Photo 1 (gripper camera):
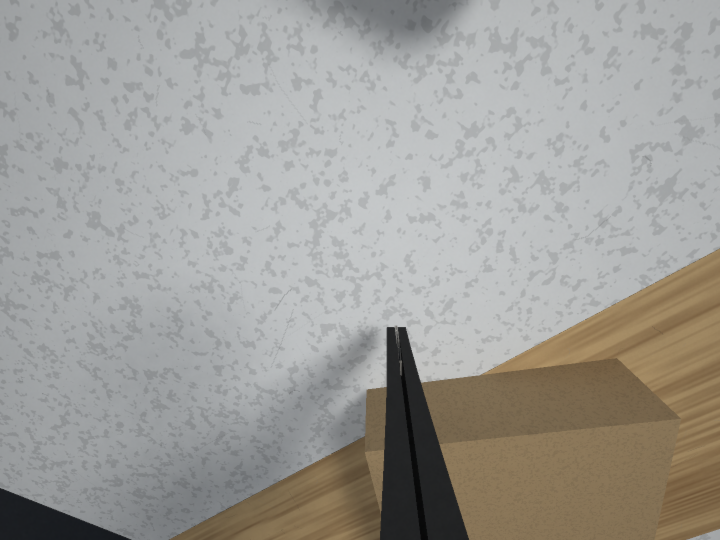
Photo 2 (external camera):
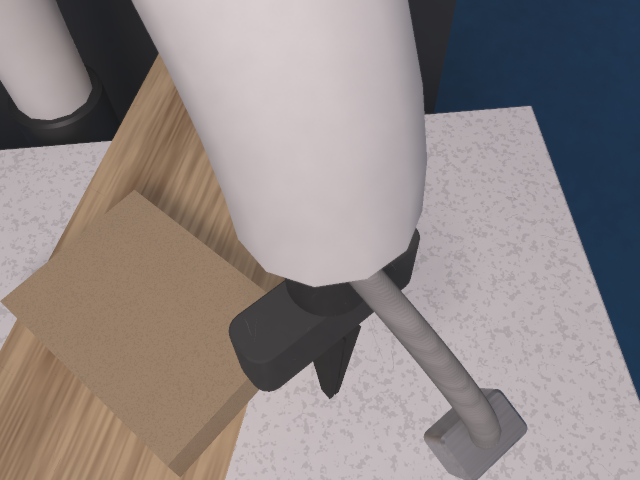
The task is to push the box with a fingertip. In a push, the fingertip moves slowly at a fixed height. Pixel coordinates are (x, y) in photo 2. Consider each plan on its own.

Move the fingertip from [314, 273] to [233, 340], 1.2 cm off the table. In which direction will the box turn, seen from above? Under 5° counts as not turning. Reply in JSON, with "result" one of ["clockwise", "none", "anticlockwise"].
{"result": "clockwise"}

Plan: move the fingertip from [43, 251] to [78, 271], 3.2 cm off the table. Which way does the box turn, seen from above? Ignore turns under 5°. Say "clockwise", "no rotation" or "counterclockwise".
no rotation

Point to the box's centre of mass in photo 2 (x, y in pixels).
[155, 321]

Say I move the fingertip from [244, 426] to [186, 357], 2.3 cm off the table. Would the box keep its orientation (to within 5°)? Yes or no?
Yes

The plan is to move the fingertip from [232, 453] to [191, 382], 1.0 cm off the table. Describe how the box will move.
It slides along with almost no turn.

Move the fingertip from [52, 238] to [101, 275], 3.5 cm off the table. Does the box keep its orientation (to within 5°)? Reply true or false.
true

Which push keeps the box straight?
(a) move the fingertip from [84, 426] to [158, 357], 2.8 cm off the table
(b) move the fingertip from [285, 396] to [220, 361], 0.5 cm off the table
(b)

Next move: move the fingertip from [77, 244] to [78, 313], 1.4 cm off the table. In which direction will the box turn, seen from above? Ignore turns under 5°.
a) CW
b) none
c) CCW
c

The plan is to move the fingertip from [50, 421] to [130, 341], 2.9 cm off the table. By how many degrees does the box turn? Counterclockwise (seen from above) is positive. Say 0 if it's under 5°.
0
